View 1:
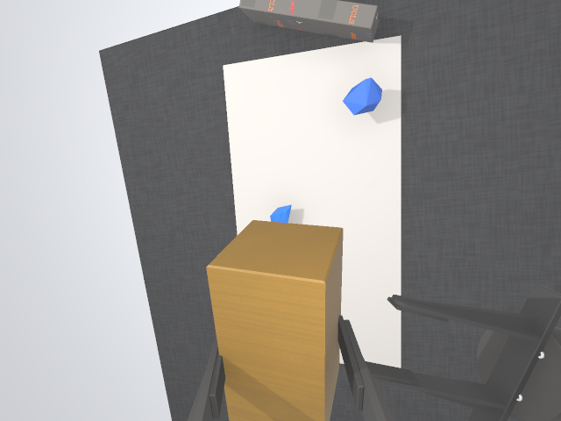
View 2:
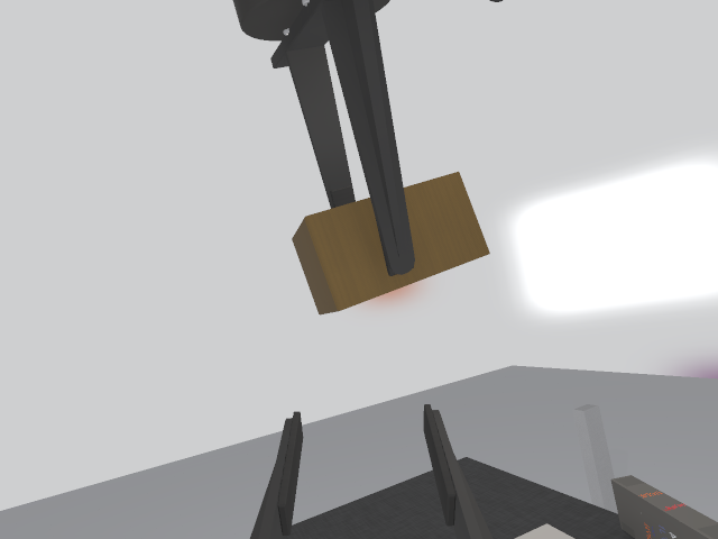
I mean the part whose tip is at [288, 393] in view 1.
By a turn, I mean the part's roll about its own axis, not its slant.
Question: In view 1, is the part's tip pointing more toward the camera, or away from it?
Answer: away

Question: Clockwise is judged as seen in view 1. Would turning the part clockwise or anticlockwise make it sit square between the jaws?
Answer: anticlockwise

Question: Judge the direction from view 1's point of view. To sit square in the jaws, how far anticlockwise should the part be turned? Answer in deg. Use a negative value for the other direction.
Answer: +19

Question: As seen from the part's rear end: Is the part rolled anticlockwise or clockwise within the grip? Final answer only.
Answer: clockwise
